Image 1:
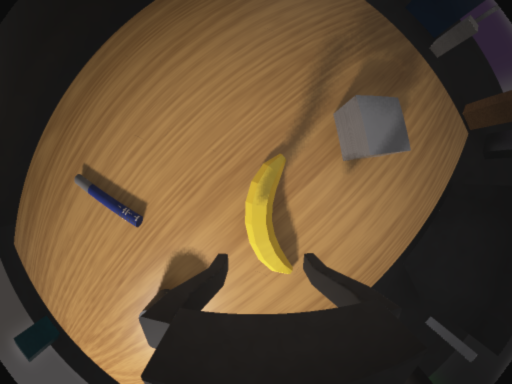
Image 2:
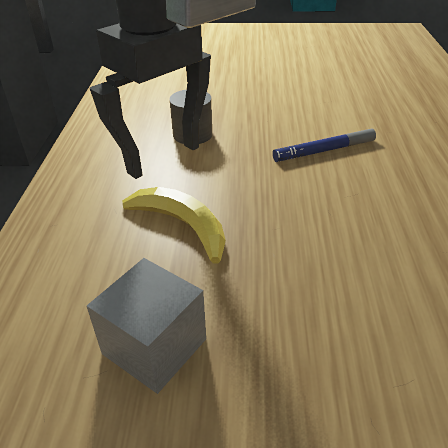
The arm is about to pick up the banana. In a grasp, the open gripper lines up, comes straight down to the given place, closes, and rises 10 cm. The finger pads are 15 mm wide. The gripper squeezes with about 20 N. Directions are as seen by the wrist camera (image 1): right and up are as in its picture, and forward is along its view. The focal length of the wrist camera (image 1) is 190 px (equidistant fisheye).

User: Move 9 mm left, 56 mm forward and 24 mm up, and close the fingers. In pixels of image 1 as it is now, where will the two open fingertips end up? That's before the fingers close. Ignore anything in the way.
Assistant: (226, 223) and (284, 224)

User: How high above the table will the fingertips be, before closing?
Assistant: 8 mm

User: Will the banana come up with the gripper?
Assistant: Yes.
